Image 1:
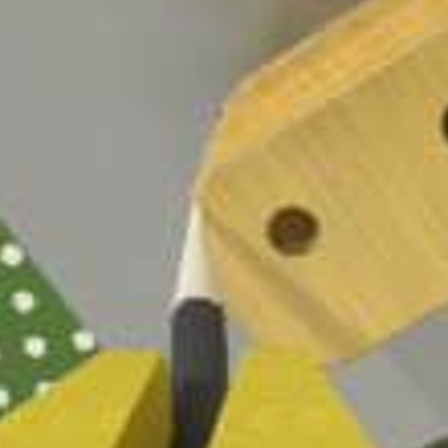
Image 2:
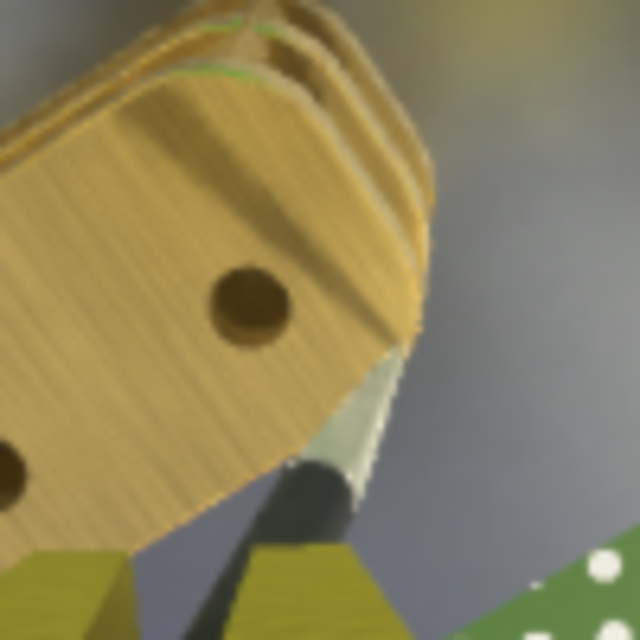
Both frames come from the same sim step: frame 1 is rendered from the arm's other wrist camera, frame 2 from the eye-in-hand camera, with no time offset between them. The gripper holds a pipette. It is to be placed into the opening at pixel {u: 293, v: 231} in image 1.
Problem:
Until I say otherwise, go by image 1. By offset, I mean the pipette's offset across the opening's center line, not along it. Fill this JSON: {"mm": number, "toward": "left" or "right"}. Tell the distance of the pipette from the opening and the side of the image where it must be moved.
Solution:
{"mm": 11.8, "toward": "right"}
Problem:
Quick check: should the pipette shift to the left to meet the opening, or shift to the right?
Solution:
It should shift to the right.
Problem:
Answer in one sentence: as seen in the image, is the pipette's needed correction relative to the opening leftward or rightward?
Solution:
Its needed correction is rightward.
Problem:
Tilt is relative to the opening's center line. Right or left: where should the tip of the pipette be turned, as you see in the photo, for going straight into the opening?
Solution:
right
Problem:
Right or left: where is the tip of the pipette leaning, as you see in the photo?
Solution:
left
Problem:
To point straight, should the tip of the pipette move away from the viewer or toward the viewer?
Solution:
toward
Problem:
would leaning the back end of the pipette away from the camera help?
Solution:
yes
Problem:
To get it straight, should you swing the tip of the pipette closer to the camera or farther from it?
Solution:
closer
